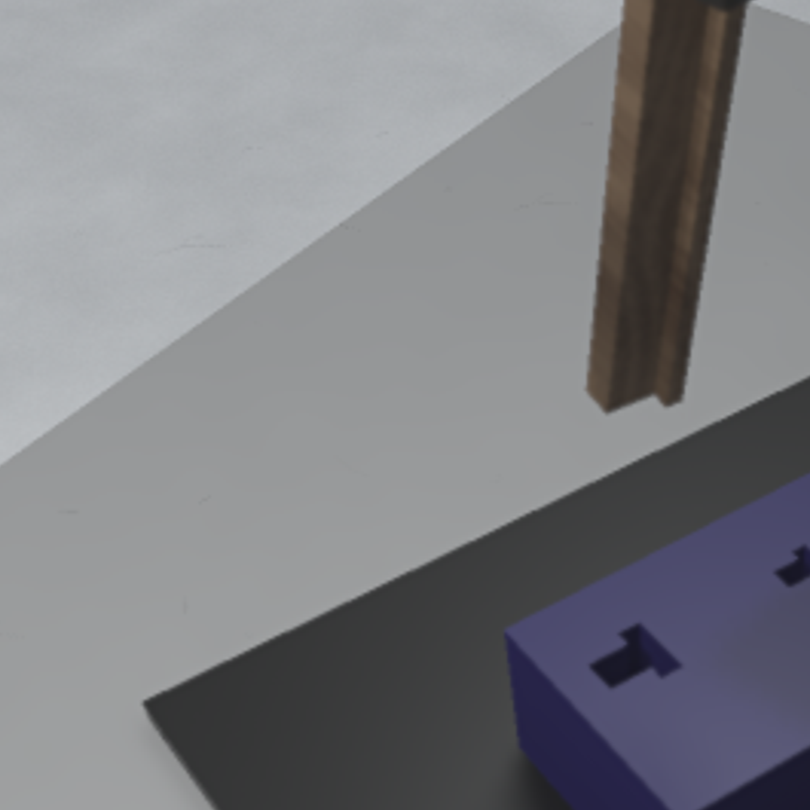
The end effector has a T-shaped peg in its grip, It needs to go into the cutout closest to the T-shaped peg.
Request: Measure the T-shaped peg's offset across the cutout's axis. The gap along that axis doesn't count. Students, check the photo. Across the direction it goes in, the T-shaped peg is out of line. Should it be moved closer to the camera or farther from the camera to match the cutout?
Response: Closer
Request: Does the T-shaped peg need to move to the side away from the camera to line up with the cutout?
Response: No
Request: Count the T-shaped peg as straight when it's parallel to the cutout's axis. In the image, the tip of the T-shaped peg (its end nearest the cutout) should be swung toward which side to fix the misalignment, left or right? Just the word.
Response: right
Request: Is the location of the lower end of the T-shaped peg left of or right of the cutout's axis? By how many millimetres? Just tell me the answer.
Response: Right, 0.9 mm
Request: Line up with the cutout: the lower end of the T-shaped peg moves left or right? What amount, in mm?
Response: Left, 0.9 mm
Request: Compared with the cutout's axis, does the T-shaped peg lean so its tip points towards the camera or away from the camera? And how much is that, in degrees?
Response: Away, 4°
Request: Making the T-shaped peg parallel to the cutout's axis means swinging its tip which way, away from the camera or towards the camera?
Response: Towards
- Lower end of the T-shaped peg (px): x=628, y=393
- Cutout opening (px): x=630, y=660
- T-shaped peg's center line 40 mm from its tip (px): x=666, y=83
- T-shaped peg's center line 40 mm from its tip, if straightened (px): x=618, y=67
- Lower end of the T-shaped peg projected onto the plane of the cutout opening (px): x=635, y=643
